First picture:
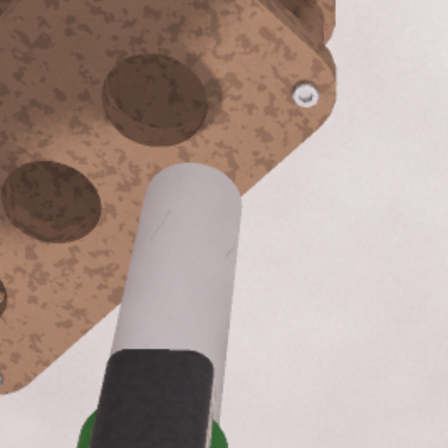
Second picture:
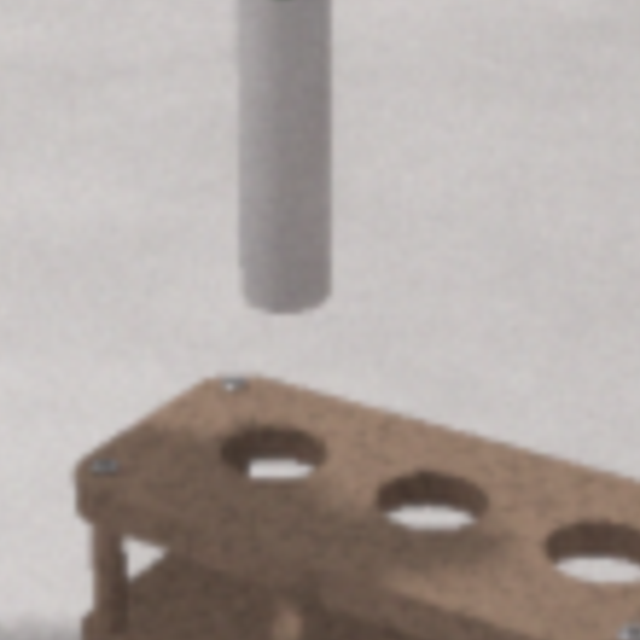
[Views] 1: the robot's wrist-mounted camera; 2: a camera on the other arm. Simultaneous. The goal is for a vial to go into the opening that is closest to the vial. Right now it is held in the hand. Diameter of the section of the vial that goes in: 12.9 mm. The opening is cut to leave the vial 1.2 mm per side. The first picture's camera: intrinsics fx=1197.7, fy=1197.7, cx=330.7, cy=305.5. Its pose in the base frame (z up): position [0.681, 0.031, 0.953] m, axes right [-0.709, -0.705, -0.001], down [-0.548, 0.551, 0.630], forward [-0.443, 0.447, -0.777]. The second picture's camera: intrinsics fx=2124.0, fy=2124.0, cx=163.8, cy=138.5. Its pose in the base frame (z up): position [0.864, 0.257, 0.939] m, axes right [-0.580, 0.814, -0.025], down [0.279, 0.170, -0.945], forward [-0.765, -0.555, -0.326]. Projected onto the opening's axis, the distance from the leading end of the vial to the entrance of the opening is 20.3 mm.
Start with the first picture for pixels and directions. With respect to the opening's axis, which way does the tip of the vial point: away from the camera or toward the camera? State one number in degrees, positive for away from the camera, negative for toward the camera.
0.0
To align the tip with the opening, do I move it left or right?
left
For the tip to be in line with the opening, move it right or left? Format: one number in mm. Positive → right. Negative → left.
-8
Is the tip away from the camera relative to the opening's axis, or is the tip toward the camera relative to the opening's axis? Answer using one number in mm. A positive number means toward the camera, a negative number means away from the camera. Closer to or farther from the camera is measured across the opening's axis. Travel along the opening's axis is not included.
-2
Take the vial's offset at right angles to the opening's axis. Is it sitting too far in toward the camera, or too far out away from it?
Too far out away from it
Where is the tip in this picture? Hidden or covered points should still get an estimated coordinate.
(194, 199)
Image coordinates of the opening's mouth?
(154, 101)
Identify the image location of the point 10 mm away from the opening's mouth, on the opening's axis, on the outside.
(146, 137)
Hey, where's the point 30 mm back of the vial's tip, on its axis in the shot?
(170, 347)
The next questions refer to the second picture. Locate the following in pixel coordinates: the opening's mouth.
(274, 452)
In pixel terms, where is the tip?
(286, 297)
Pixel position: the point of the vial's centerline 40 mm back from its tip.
(284, 24)
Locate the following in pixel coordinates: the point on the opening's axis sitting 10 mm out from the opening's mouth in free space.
(273, 388)
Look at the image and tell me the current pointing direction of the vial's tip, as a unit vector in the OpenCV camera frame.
[0.02, 0.95, 0.33]
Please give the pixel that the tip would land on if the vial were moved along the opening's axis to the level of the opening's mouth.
(287, 427)
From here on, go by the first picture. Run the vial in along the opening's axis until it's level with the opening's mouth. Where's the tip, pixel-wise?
(206, 122)
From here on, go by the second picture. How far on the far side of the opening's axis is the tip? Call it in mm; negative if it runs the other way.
8
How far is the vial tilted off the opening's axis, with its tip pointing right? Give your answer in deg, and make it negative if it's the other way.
0.0
